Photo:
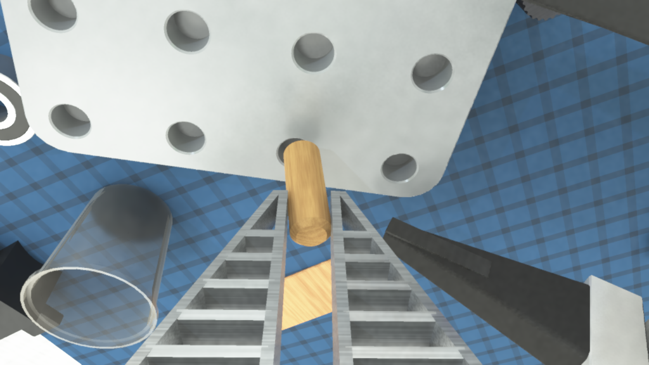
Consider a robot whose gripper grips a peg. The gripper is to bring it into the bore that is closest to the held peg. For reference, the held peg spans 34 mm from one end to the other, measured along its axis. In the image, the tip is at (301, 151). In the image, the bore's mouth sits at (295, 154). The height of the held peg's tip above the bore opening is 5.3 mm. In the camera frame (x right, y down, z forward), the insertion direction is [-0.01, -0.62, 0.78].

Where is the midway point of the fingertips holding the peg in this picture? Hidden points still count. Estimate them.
(309, 201)
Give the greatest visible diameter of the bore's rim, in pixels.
36
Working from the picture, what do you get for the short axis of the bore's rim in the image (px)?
29
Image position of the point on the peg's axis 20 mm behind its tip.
(306, 197)
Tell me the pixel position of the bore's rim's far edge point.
(295, 168)
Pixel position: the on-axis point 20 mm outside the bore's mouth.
(293, 194)
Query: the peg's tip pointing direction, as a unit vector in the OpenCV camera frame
[-0.11, -0.67, 0.73]
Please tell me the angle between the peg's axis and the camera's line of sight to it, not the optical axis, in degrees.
39
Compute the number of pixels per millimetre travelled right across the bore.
3.1
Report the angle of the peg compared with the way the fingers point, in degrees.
7
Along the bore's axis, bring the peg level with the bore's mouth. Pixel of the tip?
(301, 141)
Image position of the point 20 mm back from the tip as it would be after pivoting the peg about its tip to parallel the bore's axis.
(299, 193)
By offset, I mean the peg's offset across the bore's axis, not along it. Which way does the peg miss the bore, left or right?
right
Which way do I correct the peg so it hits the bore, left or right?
left
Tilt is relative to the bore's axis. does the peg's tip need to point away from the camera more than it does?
yes
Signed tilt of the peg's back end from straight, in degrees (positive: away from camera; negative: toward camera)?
+4°
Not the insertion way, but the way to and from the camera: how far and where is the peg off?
5 mm too close to the camera
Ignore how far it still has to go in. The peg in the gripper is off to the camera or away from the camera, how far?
To the camera, 5 mm.
